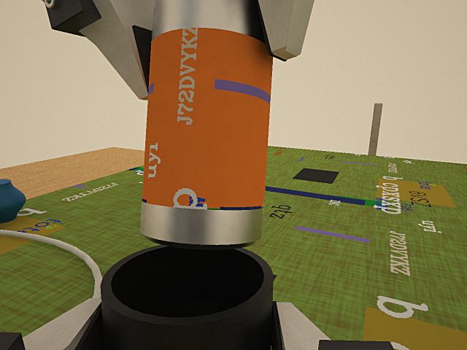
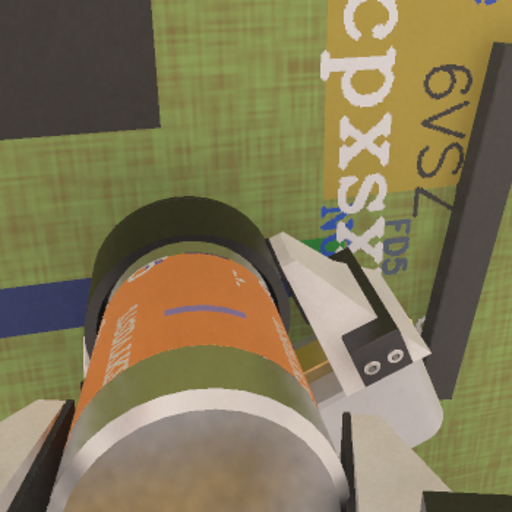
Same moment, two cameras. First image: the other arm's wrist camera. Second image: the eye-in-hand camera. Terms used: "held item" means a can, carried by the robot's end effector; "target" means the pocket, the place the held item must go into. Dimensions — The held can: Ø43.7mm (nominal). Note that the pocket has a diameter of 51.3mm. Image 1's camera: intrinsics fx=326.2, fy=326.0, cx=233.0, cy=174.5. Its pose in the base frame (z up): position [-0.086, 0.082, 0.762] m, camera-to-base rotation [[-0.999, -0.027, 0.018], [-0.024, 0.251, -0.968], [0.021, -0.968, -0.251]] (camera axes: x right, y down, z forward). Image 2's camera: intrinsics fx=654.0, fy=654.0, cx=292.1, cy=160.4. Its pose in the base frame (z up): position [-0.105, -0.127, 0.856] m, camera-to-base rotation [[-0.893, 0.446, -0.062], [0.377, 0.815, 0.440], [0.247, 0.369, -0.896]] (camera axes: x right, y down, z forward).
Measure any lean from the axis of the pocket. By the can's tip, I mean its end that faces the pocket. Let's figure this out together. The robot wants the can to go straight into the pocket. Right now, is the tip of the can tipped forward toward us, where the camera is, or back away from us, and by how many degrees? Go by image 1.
Forward toward us, 9.9 degrees.

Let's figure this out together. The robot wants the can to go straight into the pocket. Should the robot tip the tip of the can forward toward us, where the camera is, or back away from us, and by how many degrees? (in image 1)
Back away from us, 9.9 degrees.

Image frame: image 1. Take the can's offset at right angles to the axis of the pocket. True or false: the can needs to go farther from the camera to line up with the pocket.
False

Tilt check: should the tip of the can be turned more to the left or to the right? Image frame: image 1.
right

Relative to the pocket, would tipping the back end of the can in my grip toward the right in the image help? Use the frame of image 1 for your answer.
No
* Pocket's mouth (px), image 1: (189, 272)
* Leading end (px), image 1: (201, 236)
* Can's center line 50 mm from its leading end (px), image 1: (210, 100)
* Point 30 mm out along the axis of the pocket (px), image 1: (188, 187)
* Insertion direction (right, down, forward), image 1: [-0.01, 0.98, 0.18]
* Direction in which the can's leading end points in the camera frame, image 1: [-0.06, 1.00, 0.00]
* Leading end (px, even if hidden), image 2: (190, 319)
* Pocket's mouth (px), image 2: (190, 327)
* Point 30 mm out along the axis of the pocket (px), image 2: (198, 396)
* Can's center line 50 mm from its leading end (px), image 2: (196, 418)
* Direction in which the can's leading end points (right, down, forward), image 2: [-0.17, -0.14, 0.98]
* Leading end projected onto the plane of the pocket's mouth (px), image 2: (188, 300)
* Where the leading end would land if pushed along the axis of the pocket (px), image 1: (202, 262)

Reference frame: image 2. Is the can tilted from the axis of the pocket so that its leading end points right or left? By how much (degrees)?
Right, 1.2°

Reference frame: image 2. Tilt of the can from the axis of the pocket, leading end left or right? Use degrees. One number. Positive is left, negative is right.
-1.2
